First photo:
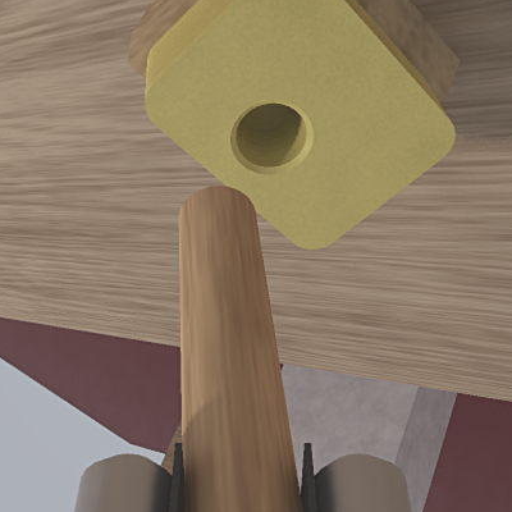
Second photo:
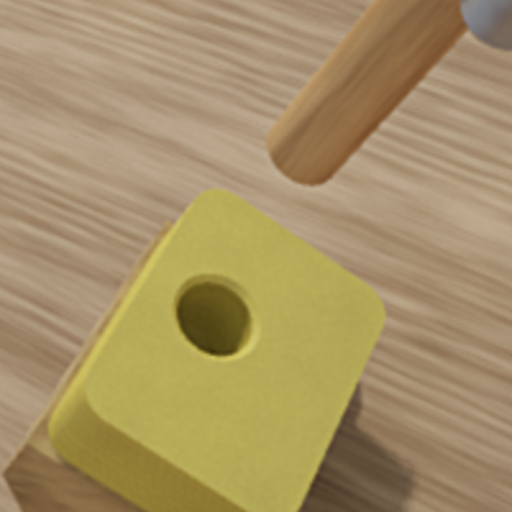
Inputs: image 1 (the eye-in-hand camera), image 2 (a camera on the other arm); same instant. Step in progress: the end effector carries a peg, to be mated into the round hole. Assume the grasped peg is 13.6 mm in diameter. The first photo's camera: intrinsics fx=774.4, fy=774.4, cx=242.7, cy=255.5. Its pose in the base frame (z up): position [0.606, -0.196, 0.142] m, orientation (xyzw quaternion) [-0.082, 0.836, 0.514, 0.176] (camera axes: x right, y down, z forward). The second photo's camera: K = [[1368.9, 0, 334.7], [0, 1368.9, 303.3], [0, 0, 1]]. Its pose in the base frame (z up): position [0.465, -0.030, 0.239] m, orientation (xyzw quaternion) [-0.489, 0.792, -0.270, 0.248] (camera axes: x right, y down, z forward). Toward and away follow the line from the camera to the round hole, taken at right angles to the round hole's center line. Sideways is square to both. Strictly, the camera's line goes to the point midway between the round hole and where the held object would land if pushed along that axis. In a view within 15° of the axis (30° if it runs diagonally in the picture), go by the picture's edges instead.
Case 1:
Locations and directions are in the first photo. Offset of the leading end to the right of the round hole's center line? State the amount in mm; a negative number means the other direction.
-12.9
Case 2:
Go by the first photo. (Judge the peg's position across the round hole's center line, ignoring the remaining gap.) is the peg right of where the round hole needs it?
no
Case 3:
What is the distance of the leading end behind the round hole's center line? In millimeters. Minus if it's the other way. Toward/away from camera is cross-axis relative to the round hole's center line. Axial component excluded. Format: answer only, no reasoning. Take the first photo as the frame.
-6.9
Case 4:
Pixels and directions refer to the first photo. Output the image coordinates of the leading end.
(217,218)
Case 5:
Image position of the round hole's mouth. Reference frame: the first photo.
(272,138)
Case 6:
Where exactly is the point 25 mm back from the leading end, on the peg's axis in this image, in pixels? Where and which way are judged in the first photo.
(225,312)
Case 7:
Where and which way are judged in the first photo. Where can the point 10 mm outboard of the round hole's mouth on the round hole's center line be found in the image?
(277,161)
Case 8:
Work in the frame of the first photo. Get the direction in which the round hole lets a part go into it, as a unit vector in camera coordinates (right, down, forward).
[-0.07, -0.60, 0.80]
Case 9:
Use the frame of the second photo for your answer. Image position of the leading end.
(302,152)
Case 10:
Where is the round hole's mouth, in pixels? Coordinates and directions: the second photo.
(217,316)
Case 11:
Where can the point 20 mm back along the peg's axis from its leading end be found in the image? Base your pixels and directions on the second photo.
(355,89)
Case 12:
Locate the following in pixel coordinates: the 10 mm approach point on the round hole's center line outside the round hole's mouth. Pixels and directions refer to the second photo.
(238,294)
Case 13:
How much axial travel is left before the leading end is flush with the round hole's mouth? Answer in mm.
37.7 mm
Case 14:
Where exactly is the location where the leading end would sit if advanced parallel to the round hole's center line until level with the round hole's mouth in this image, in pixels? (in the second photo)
(217,249)
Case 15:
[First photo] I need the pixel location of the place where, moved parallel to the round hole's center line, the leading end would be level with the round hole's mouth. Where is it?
(209,120)
